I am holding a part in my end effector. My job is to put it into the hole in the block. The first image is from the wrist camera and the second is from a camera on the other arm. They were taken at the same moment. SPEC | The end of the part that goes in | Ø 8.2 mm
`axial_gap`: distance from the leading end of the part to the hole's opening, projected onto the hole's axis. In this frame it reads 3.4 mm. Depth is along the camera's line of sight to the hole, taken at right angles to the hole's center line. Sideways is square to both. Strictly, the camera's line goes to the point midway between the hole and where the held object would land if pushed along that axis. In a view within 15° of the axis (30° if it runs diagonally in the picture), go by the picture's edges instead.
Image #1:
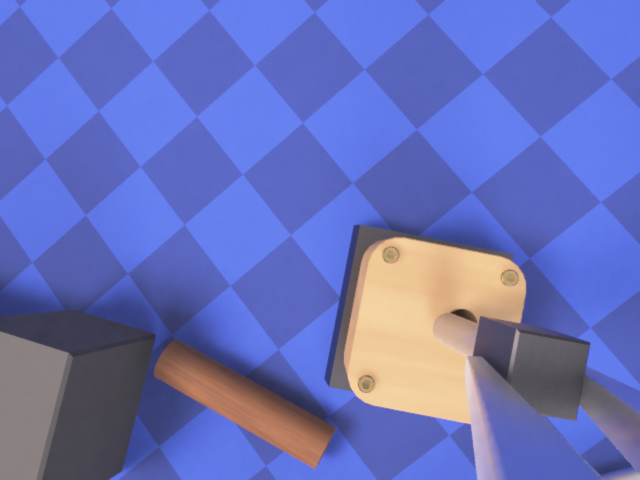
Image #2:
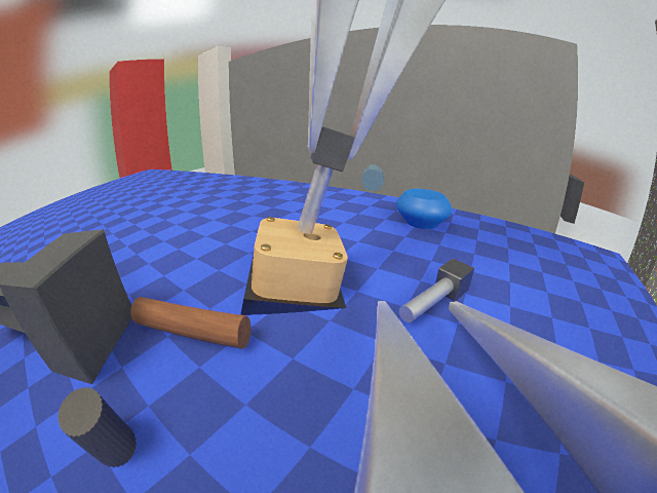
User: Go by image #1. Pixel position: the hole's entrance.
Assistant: (462, 324)

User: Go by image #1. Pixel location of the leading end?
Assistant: (447, 328)

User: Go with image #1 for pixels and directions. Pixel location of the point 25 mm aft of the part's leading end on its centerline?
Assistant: (485, 346)

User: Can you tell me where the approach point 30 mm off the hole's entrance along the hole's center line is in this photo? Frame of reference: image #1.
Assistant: (497, 342)

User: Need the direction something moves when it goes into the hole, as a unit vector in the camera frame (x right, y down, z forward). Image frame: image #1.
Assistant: [-0.01, 0.03, 1.00]

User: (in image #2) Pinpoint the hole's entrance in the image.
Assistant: (312, 236)

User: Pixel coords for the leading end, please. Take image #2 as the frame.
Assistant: (304, 230)

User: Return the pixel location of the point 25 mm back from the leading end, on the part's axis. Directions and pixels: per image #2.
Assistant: (319, 184)

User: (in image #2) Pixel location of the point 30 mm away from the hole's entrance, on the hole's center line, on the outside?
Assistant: (323, 180)

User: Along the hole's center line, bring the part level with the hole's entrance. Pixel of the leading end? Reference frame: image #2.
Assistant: (303, 236)

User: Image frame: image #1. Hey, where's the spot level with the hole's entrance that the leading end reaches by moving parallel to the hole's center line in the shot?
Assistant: (444, 326)

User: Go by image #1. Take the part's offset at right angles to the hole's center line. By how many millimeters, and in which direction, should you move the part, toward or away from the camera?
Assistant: 4.0 mm away from the camera

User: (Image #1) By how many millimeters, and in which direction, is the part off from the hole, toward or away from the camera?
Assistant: 4.0 mm toward the camera

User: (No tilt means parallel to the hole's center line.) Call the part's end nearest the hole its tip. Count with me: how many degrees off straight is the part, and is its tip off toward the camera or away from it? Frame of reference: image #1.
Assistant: 6.7 degrees, toward the camera.

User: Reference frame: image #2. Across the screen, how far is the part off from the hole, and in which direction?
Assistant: 4.4 mm to the left
